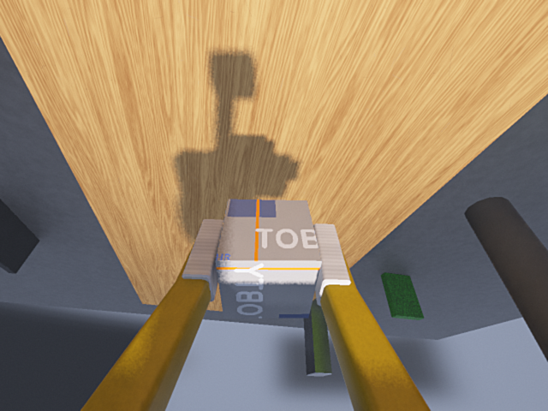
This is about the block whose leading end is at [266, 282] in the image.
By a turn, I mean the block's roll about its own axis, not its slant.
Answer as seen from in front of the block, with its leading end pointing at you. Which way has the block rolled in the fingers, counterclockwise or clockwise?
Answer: clockwise

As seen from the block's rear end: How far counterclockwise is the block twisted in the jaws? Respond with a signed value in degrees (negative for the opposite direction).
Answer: 3
